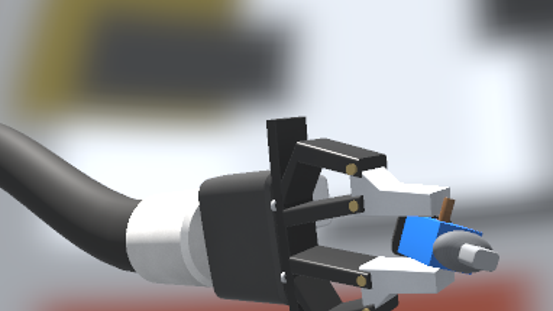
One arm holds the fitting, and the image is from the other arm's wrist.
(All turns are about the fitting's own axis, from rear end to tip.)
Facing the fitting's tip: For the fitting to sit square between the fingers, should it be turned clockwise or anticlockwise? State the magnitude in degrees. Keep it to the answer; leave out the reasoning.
21° anticlockwise
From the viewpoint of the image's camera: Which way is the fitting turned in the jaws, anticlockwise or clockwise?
Clockwise
